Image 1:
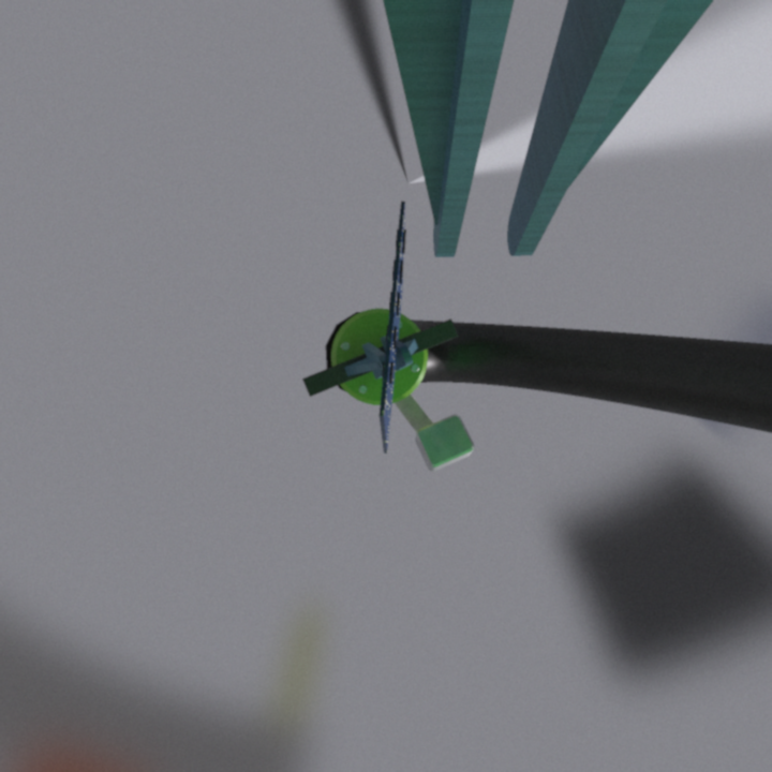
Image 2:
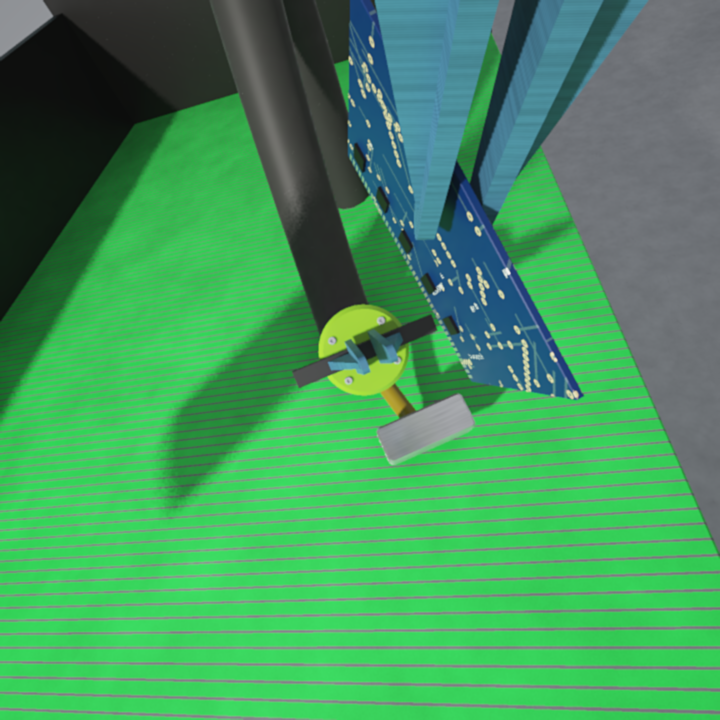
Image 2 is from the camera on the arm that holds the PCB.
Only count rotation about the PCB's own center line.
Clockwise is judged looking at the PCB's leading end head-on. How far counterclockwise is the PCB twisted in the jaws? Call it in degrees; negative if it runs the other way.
-27.9

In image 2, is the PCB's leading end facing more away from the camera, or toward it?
Away

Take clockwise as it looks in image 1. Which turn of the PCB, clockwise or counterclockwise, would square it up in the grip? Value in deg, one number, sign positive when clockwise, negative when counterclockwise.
-27.9

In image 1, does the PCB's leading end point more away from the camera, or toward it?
Toward

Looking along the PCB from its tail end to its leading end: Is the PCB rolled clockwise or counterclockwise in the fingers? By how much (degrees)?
27.9 degrees counterclockwise

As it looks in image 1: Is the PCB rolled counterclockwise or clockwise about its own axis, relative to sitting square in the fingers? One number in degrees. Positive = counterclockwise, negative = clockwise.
-27.9
